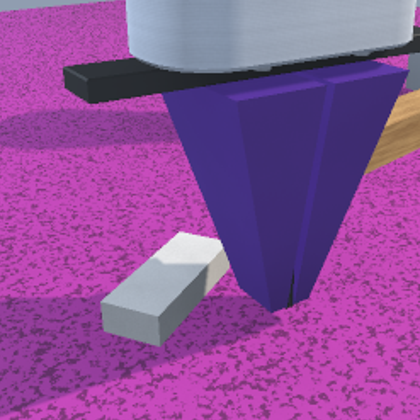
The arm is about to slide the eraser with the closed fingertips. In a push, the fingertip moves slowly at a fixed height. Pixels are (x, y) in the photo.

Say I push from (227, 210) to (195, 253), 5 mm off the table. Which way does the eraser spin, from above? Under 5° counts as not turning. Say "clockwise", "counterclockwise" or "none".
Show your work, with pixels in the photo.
In the photo, it goes mostly down.
The center of mass is at (171, 283).
The push's line passes through the center of mass.
Pushing down, through the center of mass, slides it with almost no turn.
Answer: none
